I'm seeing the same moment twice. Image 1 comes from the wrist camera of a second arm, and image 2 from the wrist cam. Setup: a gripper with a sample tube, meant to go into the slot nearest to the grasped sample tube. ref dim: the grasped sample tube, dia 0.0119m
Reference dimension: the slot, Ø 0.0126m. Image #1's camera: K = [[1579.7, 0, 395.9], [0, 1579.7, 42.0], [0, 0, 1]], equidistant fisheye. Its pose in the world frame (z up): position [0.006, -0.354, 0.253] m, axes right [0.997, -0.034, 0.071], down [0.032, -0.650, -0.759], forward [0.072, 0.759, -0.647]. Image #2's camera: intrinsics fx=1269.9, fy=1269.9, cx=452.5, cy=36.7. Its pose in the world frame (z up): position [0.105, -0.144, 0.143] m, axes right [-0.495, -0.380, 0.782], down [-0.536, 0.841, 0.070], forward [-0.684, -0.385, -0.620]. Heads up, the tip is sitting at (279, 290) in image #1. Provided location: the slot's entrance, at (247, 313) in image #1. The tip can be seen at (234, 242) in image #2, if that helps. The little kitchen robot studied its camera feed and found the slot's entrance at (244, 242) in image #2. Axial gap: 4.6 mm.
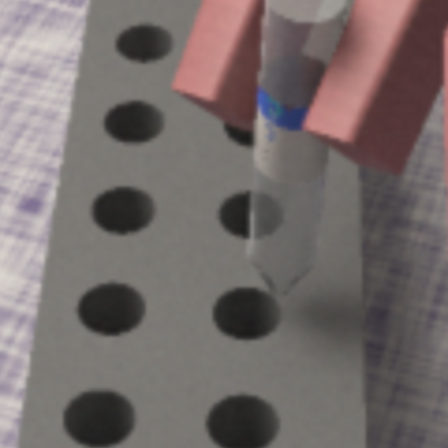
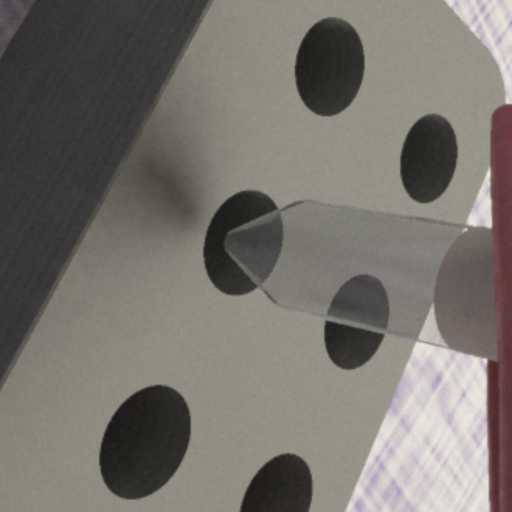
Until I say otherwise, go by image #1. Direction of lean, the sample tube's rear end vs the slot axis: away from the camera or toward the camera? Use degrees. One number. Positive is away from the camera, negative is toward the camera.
-1

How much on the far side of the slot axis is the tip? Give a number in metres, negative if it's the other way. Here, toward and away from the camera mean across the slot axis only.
0.0017

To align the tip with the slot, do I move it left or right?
Left

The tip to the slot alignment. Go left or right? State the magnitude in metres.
Left, 0.0058 m

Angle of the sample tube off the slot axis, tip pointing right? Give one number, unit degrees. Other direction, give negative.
-2

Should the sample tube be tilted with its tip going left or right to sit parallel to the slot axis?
Right

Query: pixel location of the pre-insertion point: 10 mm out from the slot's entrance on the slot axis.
(247, 277)

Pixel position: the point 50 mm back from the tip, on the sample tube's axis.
(297, 88)

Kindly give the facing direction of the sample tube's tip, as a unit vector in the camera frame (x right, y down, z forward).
[-0.11, 0.74, 0.66]

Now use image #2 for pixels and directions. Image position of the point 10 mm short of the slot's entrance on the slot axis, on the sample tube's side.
(304, 257)

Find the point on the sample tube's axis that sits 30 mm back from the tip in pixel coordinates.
(438, 282)

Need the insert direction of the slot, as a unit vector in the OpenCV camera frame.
[-0.78, -0.07, 0.62]

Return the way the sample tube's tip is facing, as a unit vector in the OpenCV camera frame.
[-0.77, -0.03, 0.64]

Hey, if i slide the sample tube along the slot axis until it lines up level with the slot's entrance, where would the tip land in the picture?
(207, 235)

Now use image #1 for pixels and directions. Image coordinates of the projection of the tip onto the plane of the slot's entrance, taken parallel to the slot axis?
(279, 306)
